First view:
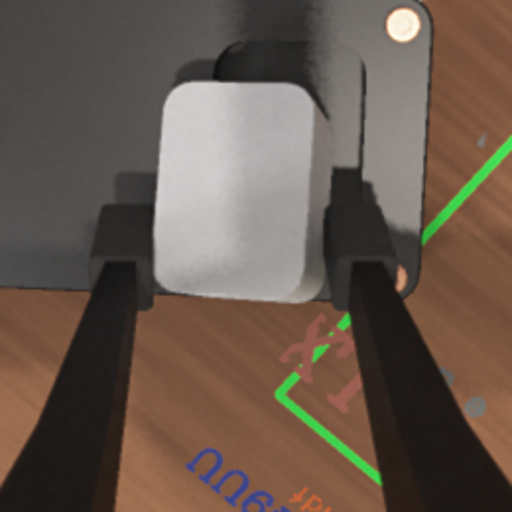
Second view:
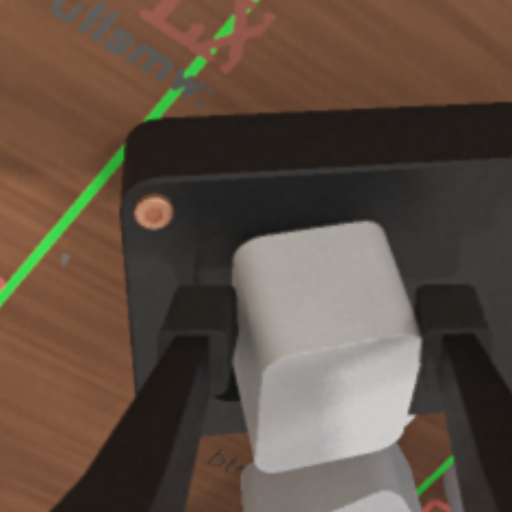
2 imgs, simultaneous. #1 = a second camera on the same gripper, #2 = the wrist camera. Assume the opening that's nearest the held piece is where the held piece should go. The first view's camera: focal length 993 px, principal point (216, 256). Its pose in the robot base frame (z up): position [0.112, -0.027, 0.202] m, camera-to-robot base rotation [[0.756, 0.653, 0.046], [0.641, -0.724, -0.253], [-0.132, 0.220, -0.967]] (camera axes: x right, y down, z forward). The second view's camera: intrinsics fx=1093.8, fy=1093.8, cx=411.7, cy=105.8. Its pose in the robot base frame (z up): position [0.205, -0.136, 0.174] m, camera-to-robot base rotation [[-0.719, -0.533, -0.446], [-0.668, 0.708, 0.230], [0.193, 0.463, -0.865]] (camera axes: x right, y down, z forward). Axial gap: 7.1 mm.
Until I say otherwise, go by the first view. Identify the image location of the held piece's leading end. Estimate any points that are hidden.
(260, 205)
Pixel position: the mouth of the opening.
(287, 144)
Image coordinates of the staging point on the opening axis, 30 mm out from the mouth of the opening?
(274, 165)
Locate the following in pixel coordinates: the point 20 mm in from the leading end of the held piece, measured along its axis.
(234, 189)
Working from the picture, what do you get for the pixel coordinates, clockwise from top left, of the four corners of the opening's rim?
(213, 40), (367, 41), (359, 245), (211, 240)
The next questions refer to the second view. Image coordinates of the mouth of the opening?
(276, 317)
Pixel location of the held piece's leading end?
(304, 293)
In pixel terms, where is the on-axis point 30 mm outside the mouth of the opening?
(293, 442)
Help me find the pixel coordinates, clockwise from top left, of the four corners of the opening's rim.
(192, 236), (357, 225), (351, 390), (200, 404)
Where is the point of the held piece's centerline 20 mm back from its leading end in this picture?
(334, 397)
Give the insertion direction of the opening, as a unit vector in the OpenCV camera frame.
[-0.19, -0.46, 0.87]
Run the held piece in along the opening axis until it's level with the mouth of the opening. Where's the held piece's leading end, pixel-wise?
(300, 268)
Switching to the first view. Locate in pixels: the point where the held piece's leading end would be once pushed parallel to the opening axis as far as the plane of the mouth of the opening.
(263, 199)
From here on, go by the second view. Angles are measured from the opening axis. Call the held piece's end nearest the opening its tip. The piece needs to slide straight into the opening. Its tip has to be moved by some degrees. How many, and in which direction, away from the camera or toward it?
18 degrees, away from the camera.
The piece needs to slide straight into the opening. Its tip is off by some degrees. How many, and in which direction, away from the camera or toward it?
18 degrees, toward the camera.
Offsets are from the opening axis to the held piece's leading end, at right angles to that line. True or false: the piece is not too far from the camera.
True
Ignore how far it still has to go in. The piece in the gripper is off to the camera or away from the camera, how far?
To the camera, 10 mm.
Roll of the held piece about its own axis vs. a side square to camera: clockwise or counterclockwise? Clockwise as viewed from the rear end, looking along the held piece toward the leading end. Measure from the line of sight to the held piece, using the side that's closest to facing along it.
clockwise
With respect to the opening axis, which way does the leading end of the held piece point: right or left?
left
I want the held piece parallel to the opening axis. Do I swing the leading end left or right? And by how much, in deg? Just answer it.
right, 5°
